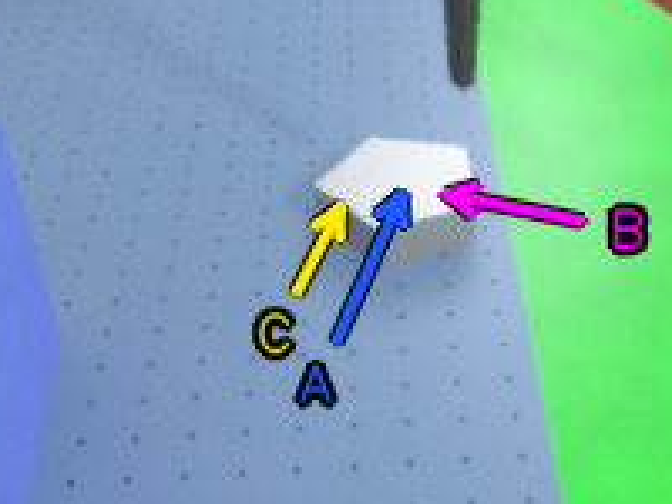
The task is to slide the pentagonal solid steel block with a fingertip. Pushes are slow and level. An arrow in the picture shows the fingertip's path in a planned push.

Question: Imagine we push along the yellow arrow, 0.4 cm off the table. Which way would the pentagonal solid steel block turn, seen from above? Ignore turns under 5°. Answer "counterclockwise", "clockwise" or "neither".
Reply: clockwise
